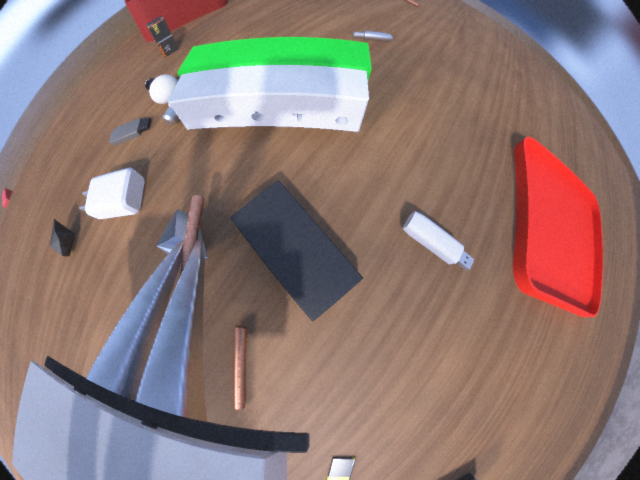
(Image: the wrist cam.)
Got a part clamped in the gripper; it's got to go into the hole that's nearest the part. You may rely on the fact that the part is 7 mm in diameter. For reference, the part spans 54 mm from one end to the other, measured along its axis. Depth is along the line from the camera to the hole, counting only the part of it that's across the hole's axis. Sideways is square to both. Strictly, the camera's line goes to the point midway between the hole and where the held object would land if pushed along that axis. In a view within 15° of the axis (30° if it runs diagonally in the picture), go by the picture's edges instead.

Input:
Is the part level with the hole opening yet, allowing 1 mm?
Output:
no
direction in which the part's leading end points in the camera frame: [0.02, -0.96, 0.28]
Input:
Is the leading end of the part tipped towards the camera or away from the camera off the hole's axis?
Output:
away
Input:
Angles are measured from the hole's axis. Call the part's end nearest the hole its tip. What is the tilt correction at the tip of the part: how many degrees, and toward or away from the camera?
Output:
5° toward the camera
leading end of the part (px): (198, 197)
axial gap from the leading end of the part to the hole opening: 56 mm
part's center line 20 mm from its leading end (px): (192, 232)
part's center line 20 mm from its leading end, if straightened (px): (191, 233)
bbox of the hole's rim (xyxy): [214, 114, 225, 121]
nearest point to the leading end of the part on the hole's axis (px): (198, 199)
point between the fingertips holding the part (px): (192, 243)
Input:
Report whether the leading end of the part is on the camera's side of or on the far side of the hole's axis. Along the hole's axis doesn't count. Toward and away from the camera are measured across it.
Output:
camera's side
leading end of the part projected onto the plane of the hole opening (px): (220, 115)
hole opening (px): (219, 118)
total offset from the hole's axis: 3 mm
